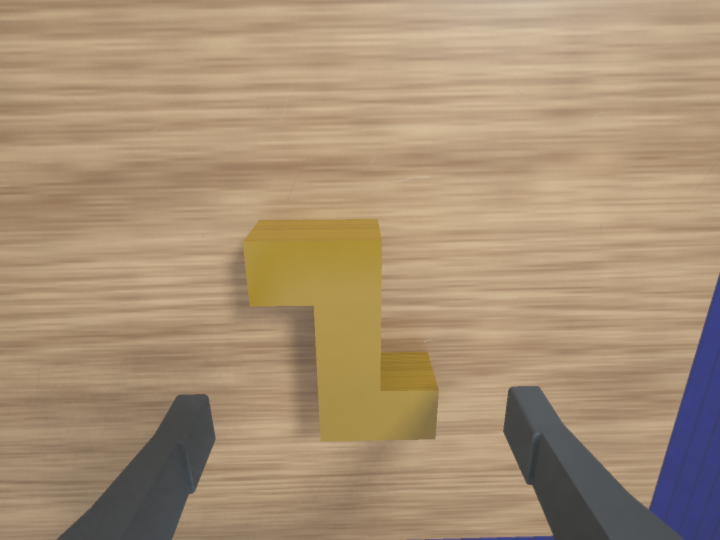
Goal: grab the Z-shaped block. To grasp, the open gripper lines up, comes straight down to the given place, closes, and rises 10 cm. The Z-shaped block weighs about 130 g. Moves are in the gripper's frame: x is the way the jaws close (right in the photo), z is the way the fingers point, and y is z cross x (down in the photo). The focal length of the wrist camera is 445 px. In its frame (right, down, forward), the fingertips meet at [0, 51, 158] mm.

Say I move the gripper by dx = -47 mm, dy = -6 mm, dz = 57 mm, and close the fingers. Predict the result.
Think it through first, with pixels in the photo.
Open fingertips: [146, 327] and [368, 322]
Their height above the table: 17 mm
Way in: a finger hits the Z-shaped block at [380, 358].
Answer: A finger hits the Z-shaped block on the way in.

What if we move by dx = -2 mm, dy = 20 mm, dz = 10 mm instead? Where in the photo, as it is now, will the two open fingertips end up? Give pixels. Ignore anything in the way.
[221, 440] and [486, 433]

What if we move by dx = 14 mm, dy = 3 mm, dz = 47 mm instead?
[275, 352] and [503, 346]

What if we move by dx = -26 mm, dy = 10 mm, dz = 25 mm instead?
[171, 399] and [421, 392]

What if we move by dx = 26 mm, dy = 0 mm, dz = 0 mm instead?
[285, 415] and [576, 408]
